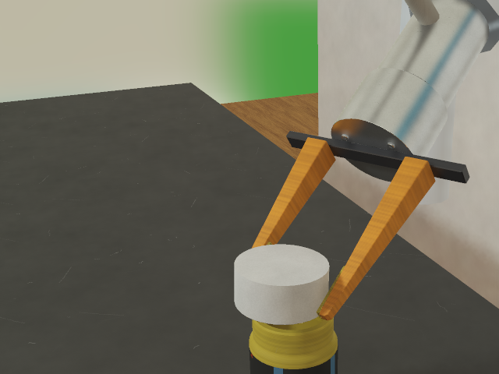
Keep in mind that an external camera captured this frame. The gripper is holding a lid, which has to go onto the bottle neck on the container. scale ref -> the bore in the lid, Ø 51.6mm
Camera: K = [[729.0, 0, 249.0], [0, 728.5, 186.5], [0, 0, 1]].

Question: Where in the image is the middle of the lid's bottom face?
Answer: (281, 301)
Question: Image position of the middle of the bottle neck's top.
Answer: (292, 312)
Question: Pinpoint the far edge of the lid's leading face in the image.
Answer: (280, 279)
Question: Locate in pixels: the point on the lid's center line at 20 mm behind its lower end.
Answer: (281, 270)
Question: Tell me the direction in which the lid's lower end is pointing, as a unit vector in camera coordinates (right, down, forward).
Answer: [0.00, 0.94, 0.34]
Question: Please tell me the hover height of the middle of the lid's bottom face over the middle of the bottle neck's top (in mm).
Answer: 22.8 mm
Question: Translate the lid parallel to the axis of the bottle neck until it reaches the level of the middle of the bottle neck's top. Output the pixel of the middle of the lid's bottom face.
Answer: (281, 335)
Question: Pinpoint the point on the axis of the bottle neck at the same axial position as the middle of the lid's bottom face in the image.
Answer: (292, 279)
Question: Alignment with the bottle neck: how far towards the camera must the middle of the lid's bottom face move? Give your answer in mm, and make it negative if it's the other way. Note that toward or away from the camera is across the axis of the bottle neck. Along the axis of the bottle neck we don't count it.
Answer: -26.5
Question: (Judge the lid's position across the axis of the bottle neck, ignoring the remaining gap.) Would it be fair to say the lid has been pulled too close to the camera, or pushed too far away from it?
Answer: pulled
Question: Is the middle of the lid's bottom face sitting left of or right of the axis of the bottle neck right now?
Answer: Left
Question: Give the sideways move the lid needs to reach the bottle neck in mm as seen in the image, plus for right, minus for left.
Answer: +6.8 mm
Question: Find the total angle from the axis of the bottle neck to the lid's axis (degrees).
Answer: 2 degrees
